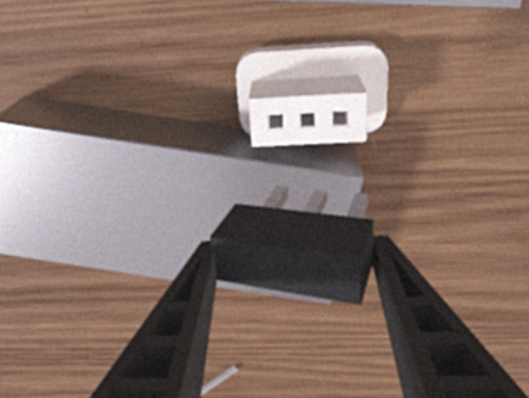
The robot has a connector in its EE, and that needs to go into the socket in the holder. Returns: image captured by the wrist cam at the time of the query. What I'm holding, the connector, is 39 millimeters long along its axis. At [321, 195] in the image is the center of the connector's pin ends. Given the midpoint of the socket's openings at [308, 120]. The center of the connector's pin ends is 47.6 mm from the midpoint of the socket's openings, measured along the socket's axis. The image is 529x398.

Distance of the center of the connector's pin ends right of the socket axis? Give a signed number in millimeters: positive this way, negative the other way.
0.6
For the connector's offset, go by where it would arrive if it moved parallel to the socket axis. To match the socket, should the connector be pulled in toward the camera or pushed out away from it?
Pulled in
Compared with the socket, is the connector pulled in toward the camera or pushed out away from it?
Pushed out
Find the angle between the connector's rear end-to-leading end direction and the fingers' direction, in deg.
17 degrees
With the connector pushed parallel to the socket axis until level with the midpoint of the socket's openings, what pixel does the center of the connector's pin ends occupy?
[312, 136]
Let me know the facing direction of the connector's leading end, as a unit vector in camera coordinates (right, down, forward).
[0.36, -0.40, 0.84]
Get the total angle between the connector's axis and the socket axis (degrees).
17 degrees
